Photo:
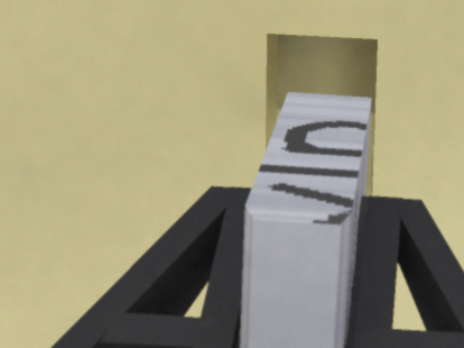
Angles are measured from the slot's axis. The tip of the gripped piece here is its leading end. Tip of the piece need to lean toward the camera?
Yes
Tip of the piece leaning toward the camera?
No
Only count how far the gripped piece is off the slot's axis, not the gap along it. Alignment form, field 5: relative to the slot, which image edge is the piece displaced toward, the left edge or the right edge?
Right edge
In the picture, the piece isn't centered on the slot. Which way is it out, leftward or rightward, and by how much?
Rightward, 1.6 mm
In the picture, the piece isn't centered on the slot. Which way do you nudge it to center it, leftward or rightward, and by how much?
Leftward, 1.6 mm
